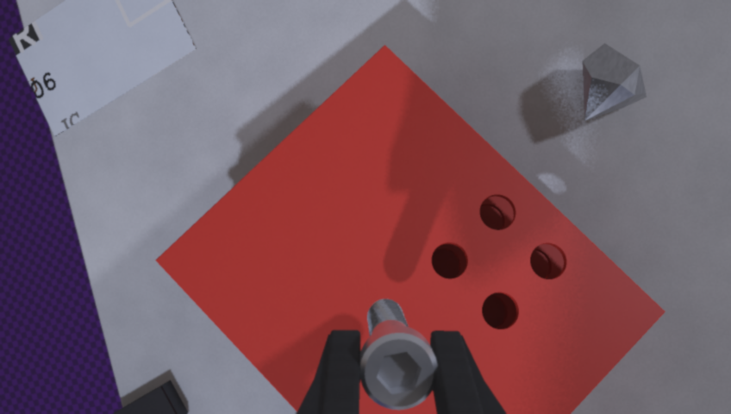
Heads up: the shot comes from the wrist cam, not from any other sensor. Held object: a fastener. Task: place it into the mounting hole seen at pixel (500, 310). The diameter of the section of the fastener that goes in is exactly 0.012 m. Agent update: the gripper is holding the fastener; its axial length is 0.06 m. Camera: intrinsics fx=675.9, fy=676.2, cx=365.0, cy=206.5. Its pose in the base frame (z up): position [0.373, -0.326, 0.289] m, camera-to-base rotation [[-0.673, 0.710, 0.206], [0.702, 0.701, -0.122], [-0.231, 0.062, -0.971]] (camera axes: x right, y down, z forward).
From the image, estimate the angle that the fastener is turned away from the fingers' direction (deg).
12.2
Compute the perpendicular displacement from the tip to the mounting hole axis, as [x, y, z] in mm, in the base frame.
[-28.8, 27.2, -9.8]
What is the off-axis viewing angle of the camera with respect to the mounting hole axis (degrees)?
11.0
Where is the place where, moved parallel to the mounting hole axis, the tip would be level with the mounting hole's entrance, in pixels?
[383, 316]
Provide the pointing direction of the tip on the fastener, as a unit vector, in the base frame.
[0.18, -0.18, -0.97]
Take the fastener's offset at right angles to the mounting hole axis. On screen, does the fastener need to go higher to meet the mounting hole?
Yes
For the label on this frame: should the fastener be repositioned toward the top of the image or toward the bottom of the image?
Top
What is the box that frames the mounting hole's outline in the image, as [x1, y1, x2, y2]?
[481, 292, 518, 329]
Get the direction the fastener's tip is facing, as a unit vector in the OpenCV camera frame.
[-0.03, -0.06, 1.00]
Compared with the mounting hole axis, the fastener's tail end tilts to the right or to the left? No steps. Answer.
right
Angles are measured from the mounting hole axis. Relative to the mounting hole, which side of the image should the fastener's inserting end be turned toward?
Right
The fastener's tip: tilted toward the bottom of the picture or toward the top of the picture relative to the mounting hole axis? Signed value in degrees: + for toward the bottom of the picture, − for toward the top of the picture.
-13.2
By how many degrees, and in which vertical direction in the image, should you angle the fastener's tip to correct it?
13.2° down
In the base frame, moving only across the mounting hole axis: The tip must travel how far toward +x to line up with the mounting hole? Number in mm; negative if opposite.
-28.8
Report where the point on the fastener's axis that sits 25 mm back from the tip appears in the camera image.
[389, 335]
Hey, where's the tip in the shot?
[385, 316]
